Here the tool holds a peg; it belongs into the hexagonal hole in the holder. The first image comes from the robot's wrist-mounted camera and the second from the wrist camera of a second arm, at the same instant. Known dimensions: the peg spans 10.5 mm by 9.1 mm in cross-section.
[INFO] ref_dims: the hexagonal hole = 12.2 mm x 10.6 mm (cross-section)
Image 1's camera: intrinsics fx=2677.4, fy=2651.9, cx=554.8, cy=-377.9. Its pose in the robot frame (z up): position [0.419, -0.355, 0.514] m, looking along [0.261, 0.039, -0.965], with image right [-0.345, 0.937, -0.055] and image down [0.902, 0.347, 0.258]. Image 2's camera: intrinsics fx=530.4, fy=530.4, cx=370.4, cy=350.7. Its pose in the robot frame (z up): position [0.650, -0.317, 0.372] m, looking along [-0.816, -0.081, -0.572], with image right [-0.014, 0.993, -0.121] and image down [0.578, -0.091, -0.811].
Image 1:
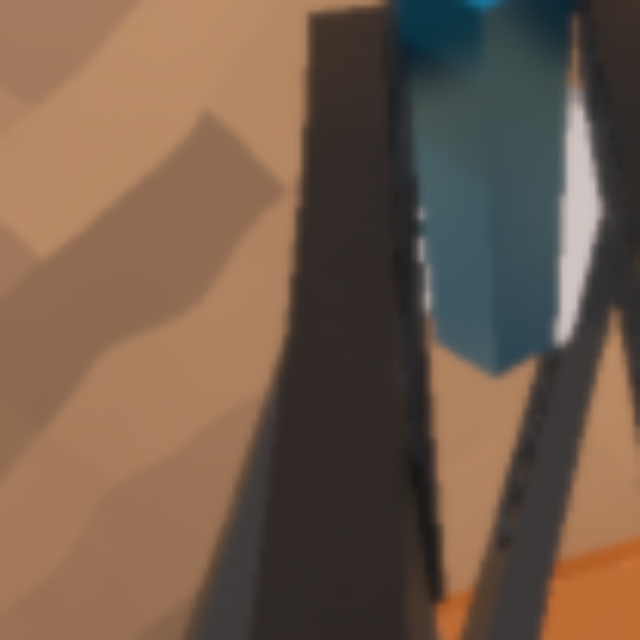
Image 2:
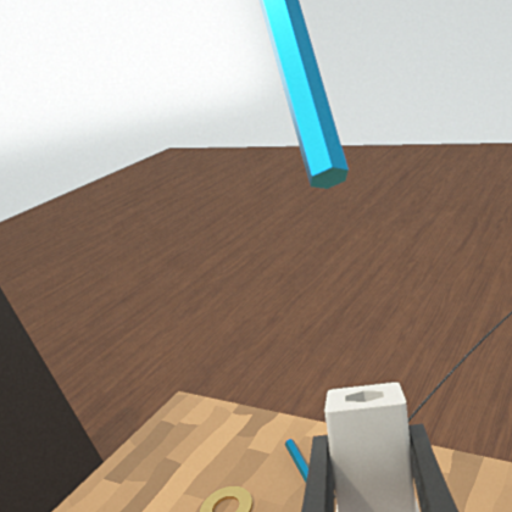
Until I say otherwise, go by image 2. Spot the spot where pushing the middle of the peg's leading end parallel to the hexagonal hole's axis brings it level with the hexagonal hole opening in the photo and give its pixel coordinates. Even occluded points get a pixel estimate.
(354, 401)

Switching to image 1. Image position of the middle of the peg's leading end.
(496, 309)

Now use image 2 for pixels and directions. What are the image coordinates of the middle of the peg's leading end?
(329, 178)

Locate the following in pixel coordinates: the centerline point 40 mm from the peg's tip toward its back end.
(289, 38)

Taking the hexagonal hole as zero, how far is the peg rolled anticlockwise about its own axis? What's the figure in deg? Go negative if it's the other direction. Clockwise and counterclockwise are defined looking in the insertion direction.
+12

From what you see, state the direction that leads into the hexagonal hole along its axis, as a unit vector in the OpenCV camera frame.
[0.10, 0.98, 0.18]

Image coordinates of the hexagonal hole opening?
(364, 396)

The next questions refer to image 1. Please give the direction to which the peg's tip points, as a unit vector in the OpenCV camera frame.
[-0.01, 0.49, 0.87]

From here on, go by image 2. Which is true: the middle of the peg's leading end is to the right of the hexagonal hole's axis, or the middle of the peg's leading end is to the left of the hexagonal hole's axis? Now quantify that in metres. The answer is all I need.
left, 0.0027 m

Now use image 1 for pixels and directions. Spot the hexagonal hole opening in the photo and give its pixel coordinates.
(491, 207)

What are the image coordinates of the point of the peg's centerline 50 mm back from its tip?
(490, 90)

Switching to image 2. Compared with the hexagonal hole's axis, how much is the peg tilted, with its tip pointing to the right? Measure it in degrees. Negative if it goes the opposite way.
+9

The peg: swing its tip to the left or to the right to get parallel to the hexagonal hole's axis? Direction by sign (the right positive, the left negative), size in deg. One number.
-9

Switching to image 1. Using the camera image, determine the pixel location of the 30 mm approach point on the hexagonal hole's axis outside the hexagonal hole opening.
(515, 234)

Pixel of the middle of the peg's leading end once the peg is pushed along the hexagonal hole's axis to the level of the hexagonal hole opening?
(454, 241)

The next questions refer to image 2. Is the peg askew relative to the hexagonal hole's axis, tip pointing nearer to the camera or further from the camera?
nearer

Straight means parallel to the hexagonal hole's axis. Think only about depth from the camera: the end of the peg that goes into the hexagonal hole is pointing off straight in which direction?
Toward the camera

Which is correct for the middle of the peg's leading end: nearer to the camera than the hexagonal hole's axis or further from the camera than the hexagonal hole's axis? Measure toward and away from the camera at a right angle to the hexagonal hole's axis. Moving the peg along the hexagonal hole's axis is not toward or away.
nearer

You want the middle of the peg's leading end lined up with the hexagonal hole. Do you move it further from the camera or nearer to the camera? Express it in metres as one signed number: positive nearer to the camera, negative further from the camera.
-0.0039

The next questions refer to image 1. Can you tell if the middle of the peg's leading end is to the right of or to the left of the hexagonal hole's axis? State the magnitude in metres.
left, 0.0035 m
